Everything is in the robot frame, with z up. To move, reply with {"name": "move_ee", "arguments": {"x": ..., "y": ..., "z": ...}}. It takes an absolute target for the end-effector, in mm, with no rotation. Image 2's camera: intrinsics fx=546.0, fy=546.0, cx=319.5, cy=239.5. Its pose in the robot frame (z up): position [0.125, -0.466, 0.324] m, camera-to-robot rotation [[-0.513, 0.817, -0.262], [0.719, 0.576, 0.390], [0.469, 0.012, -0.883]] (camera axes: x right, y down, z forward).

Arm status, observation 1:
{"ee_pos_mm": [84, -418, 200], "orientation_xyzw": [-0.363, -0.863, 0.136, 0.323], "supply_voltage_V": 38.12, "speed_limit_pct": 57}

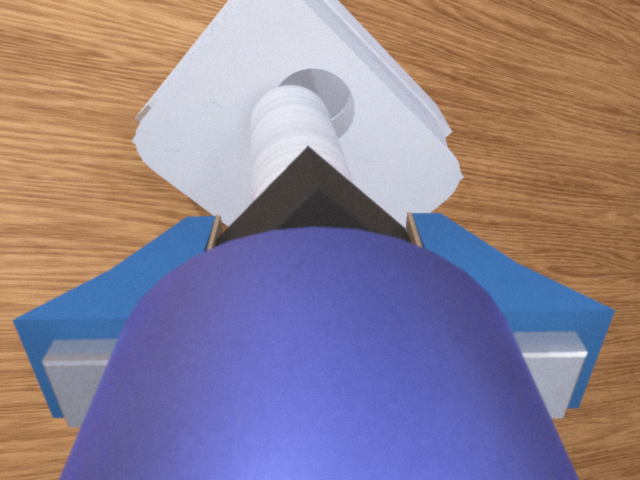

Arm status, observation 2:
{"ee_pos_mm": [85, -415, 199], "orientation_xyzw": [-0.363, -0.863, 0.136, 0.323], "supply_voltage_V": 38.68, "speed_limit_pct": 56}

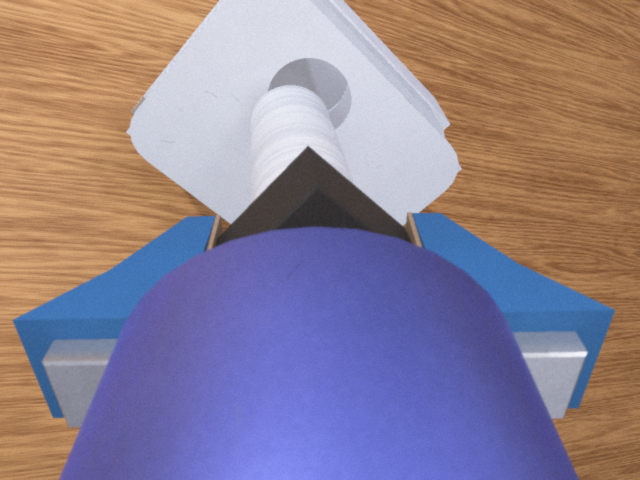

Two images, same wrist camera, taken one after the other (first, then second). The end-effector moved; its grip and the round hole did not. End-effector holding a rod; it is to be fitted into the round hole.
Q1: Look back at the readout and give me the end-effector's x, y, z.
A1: [85, -415, 199]
